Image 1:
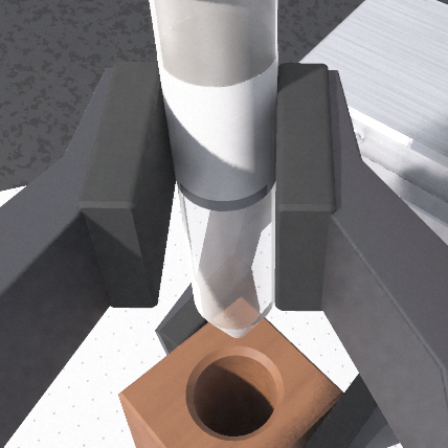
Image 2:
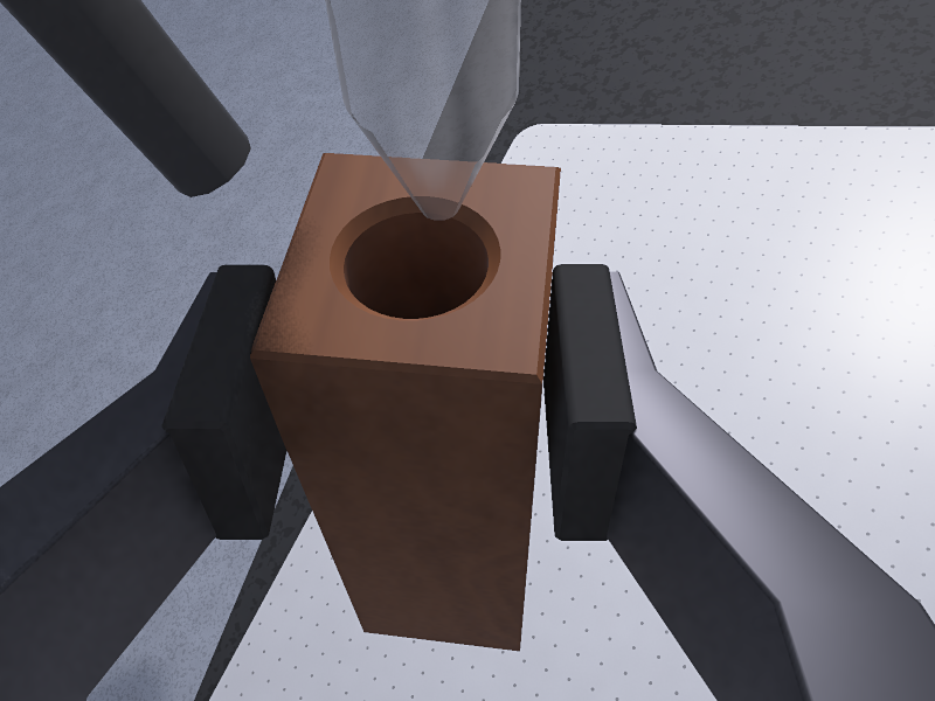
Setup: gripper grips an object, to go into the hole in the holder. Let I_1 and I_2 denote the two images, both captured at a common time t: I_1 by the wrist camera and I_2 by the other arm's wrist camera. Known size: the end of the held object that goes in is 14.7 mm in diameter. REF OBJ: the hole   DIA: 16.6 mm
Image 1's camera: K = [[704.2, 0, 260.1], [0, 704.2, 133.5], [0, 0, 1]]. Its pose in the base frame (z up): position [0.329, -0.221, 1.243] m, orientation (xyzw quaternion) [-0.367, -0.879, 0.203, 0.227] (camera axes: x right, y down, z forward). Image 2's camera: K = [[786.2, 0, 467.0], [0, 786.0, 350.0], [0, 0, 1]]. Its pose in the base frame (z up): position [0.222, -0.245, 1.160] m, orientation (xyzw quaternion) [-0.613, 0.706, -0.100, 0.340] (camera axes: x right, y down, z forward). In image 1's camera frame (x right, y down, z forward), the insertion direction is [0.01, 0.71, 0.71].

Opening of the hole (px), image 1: (234, 391)
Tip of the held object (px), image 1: (237, 329)
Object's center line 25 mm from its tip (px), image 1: (232, 253)
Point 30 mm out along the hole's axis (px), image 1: (229, 309)
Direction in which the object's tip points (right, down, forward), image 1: [0.01, 0.70, 0.71]
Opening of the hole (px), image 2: (415, 254)
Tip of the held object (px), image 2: (440, 207)
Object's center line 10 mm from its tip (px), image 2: (433, 119)
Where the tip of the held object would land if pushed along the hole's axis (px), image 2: (446, 290)
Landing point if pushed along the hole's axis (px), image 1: (239, 359)
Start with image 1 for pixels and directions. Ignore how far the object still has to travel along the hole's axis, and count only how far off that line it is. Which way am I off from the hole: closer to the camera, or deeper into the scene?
Deeper into the scene.
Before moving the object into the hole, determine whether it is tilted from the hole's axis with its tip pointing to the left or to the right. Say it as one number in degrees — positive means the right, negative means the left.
0
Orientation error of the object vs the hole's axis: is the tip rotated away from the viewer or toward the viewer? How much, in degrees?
Away, 1°
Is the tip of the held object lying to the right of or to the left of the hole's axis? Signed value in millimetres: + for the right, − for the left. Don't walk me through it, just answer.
+1
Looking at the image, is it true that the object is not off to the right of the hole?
No
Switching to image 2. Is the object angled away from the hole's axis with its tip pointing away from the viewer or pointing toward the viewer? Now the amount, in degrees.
Toward, 1°
